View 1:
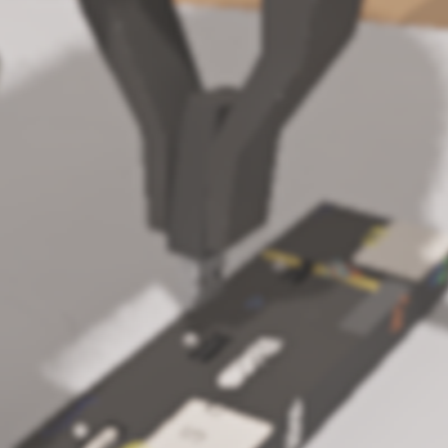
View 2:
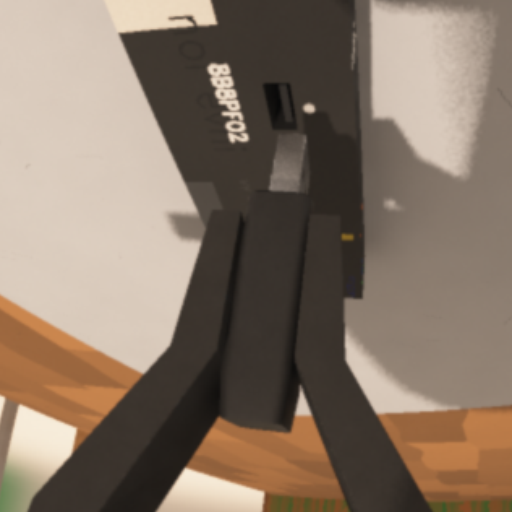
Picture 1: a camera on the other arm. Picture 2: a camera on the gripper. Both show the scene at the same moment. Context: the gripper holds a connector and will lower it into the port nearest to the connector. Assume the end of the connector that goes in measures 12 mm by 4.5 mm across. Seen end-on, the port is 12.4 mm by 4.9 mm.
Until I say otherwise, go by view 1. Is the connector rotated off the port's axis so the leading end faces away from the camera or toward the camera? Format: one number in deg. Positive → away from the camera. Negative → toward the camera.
-5
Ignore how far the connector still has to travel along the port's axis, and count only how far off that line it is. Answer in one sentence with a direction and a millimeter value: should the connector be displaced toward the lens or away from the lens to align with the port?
It should be displaced 2.1 mm toward the lens.
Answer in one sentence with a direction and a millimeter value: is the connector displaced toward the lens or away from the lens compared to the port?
It is displaced 2.1 mm away from the lens.
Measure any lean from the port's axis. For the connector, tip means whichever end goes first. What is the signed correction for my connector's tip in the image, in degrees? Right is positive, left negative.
5°
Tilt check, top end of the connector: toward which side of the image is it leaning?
Right
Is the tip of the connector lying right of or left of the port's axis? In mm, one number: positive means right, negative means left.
-3.1
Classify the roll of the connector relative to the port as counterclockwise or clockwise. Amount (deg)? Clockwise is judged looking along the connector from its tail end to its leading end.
3 degrees clockwise
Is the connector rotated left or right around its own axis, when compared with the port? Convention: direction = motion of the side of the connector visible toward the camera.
Left
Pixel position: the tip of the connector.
(198, 298)
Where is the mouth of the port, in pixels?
(211, 347)
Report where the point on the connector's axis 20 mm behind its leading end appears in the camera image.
(209, 210)
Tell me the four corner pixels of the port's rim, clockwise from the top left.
(186, 356), (216, 331), (235, 338), (206, 363)
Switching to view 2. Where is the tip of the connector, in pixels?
(295, 153)
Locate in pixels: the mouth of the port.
(280, 107)
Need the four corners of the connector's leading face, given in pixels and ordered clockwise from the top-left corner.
(278, 132), (306, 133), (310, 172), (285, 170)
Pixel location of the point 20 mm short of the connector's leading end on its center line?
(279, 263)
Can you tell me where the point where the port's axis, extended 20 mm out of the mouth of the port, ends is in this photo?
(265, 197)
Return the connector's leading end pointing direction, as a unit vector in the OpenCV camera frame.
[0.11, -0.90, 0.42]
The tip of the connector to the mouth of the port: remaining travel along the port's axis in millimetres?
10.6 mm
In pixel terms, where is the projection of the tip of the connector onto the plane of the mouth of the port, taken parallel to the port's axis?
(301, 108)
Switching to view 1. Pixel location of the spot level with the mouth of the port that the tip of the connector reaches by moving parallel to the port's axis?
(197, 341)
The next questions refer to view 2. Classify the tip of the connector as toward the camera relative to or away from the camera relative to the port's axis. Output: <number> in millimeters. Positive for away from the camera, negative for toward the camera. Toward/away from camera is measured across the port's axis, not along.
-0.6
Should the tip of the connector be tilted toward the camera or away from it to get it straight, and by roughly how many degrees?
Away from the camera, 7°
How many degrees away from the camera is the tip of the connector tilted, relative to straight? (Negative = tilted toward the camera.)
-7°
